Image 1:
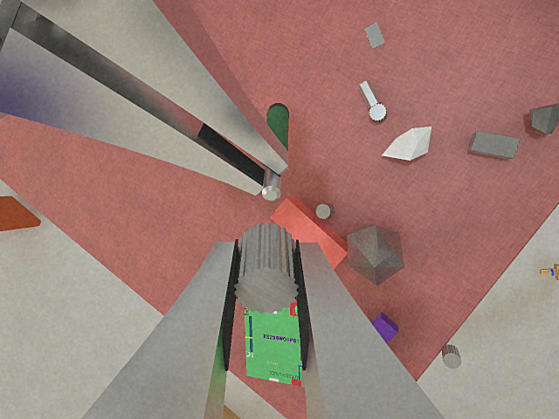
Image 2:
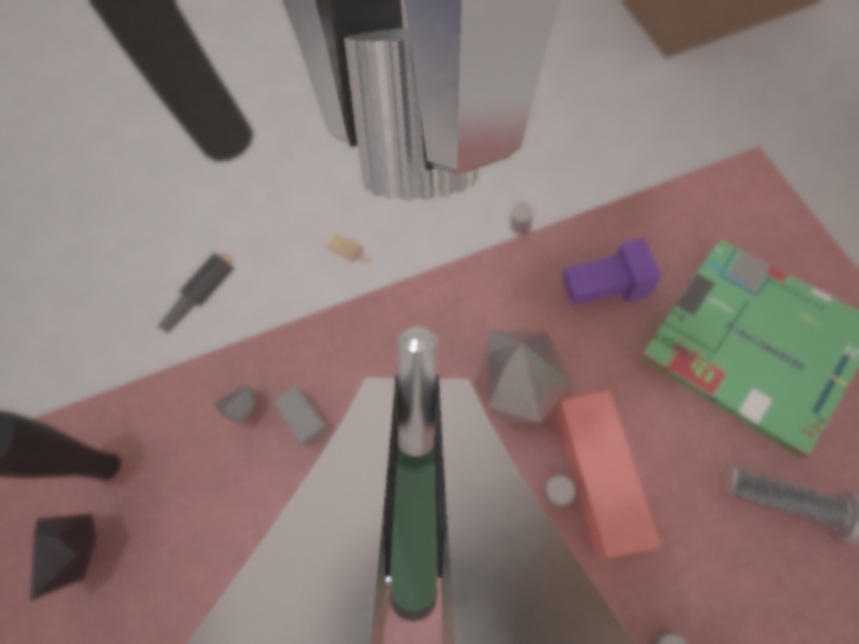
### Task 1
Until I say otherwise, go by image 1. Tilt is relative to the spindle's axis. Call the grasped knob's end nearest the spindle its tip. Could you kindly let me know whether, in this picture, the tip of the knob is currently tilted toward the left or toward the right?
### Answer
The tip is tilted toward the left.
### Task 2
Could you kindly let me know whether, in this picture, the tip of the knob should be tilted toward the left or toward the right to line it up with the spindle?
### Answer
The tip should be tilted toward the right.
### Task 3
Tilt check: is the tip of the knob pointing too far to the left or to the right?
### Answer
left
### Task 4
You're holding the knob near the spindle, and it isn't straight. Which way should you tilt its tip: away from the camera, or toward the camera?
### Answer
toward
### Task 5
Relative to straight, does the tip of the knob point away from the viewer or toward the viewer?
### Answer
away
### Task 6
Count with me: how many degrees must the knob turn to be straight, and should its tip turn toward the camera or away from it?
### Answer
3.7 degrees, toward the camera.
